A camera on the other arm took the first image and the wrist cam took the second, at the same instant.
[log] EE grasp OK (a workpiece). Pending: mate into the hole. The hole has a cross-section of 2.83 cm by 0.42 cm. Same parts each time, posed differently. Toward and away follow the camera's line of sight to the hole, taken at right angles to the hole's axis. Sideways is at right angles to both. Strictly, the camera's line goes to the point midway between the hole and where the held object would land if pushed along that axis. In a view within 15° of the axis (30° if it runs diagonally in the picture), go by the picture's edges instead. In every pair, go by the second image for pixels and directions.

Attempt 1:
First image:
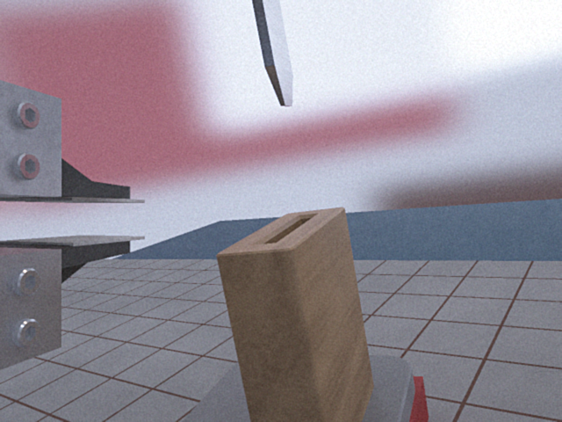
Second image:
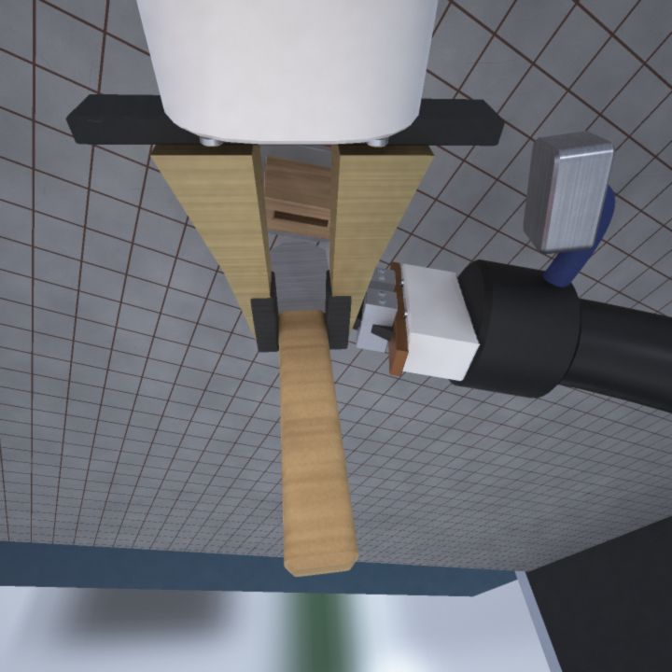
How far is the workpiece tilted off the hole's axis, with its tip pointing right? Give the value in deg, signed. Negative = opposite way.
-2
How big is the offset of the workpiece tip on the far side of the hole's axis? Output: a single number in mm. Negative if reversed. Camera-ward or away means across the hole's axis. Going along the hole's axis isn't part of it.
-4.1
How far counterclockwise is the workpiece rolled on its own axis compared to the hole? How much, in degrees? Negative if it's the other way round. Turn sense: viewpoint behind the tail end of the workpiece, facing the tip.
12
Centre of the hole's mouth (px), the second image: [301, 220]
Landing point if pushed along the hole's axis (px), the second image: [294, 213]
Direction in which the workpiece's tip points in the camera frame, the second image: [-0.12, -0.71, 0.69]

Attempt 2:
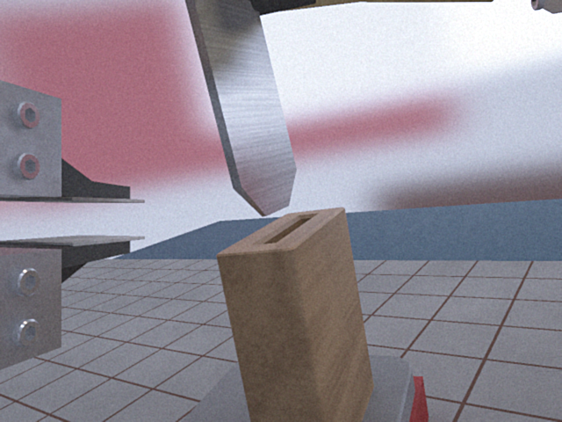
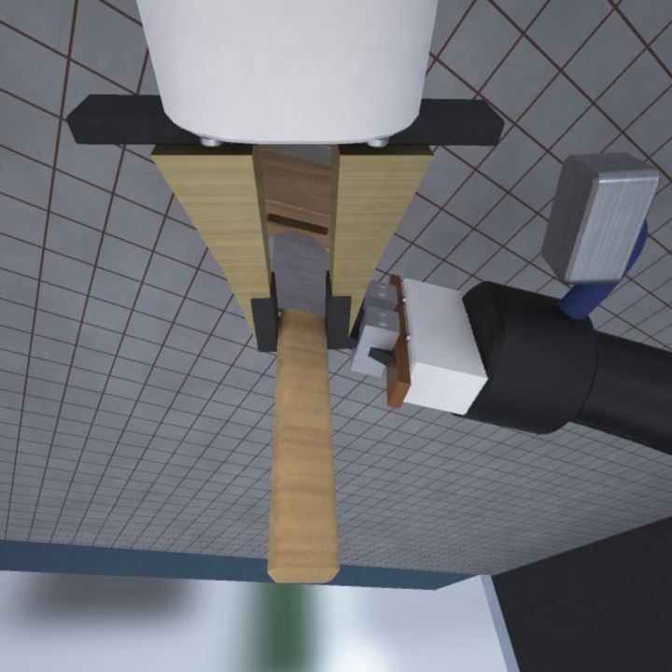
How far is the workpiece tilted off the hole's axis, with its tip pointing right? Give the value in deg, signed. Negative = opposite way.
1
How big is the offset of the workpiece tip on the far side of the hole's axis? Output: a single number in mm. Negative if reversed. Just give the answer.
2.1
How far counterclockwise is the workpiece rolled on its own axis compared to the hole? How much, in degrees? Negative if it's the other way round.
-6
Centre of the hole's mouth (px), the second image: [298, 225]
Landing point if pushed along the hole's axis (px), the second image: [301, 229]
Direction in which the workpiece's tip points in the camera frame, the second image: [-0.06, -0.77, 0.63]

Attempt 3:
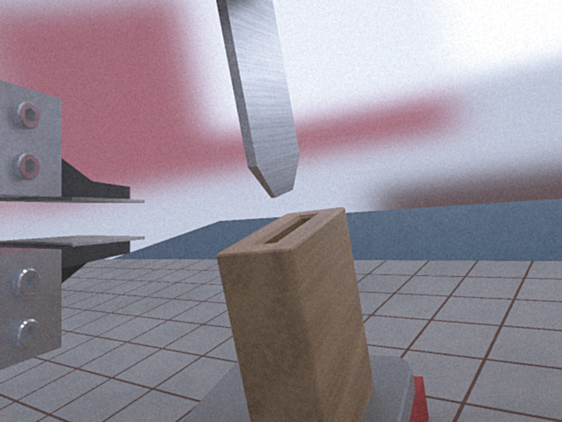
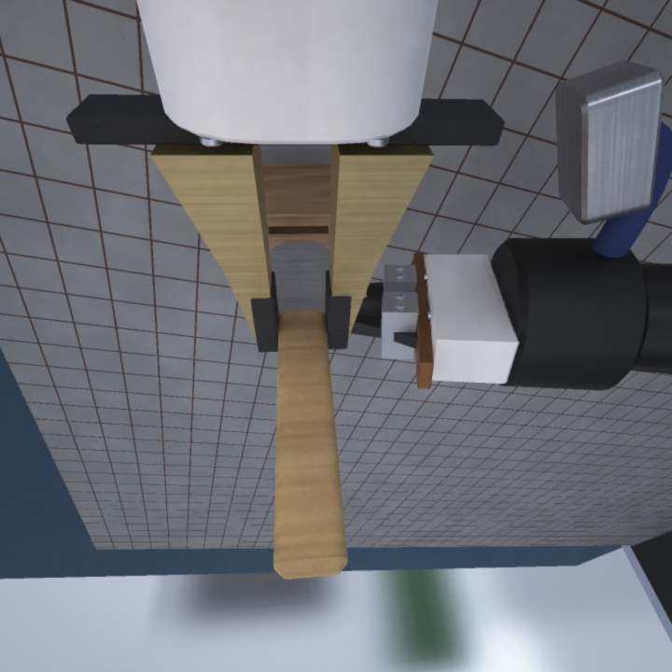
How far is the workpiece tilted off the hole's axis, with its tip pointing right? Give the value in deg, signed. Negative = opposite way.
0
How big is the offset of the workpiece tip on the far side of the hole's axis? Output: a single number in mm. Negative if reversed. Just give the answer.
0.0
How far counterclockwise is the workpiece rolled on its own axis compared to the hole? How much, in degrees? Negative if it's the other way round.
0
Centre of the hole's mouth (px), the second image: [299, 231]
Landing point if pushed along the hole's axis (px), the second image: [299, 231]
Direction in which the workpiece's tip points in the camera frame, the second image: [-0.08, -0.73, 0.68]

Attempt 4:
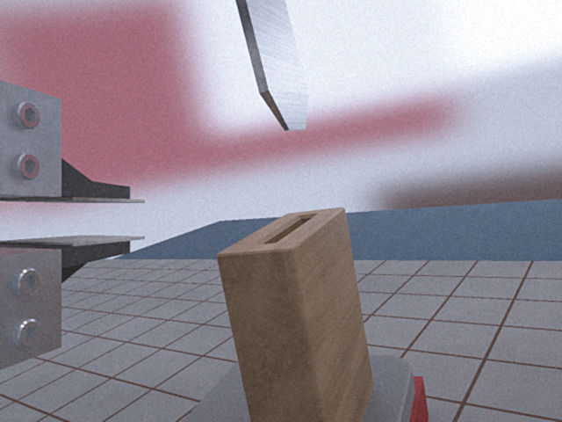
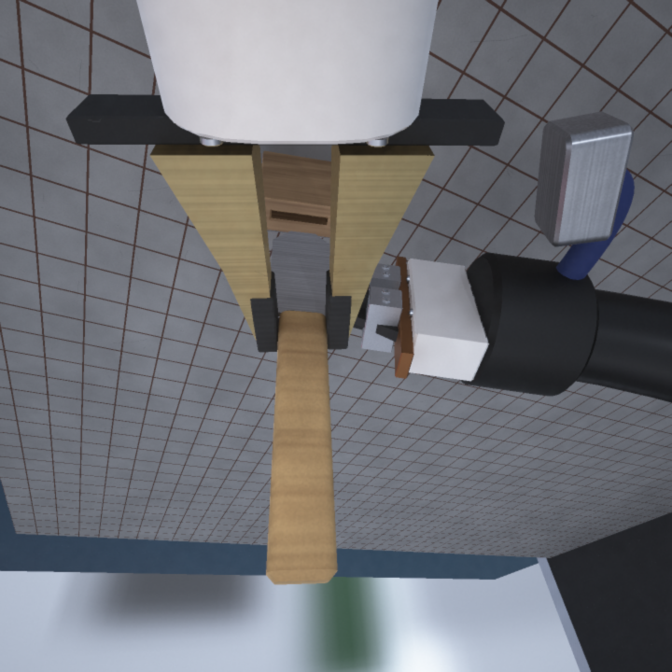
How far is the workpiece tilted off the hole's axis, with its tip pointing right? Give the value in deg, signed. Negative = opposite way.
2
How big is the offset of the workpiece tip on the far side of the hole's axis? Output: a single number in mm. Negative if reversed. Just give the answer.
-5.9
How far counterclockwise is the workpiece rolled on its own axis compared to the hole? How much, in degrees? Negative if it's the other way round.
1
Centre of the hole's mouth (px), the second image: [299, 218]
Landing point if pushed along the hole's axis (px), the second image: [301, 208]
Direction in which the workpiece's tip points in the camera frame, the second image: [-0.05, -0.78, 0.62]

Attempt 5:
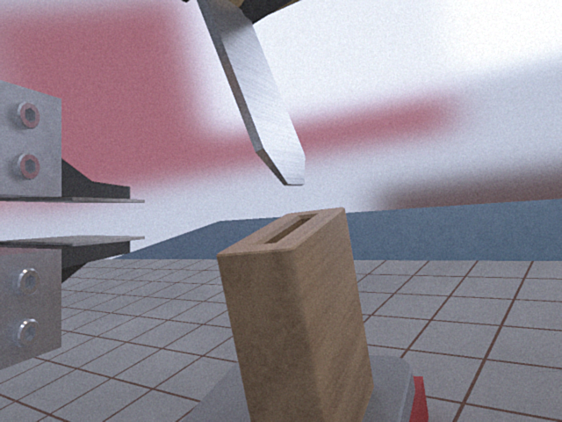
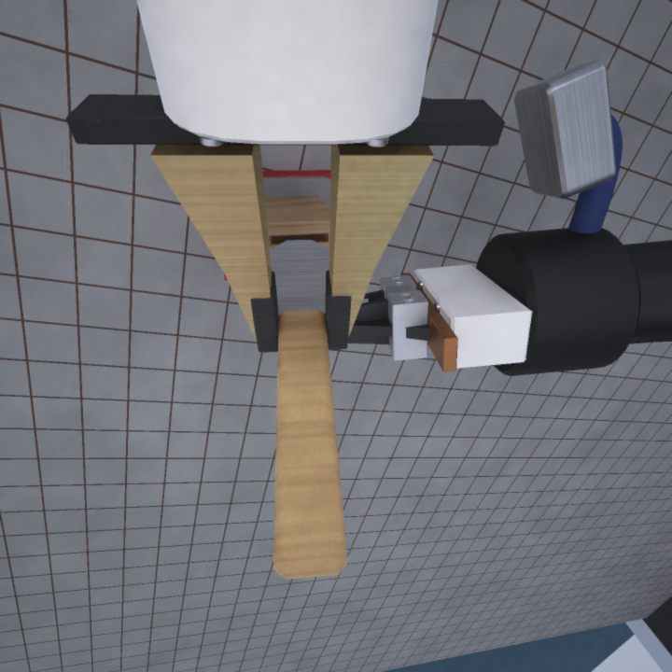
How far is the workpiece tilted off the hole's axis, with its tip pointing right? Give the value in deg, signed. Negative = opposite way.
14
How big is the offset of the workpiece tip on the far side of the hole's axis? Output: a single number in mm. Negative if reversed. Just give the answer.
-3.3
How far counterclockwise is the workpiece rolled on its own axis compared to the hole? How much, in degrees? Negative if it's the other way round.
2
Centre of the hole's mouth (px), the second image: [300, 239]
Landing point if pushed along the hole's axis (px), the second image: [296, 234]
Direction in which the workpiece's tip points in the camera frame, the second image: [-0.08, -0.73, 0.68]

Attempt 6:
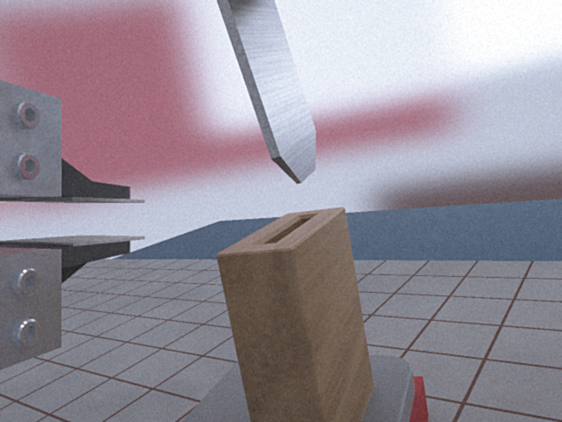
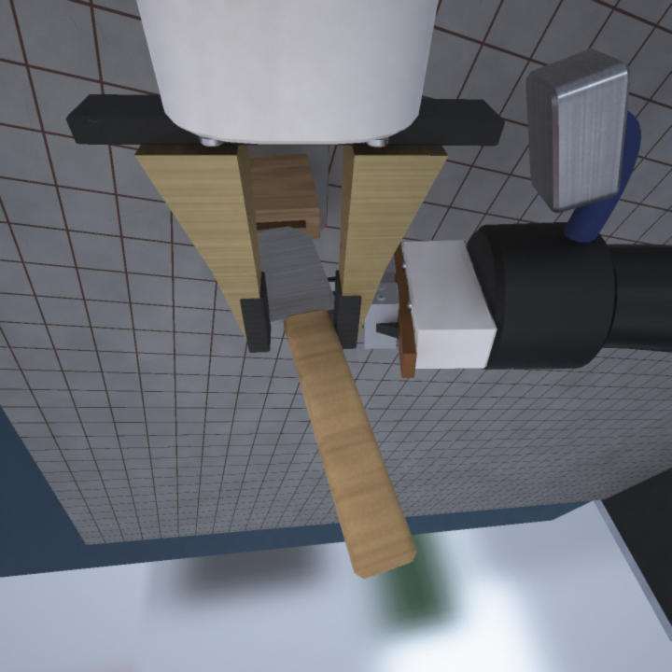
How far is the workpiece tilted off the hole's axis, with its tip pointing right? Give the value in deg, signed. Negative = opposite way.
-8
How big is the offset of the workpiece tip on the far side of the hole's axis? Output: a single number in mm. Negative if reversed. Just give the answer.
-6.6
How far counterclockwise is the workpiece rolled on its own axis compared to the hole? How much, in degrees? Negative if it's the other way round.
0
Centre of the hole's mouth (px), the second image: [276, 226]
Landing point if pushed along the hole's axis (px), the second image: [275, 214]
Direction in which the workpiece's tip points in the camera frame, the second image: [-0.29, -0.80, 0.53]
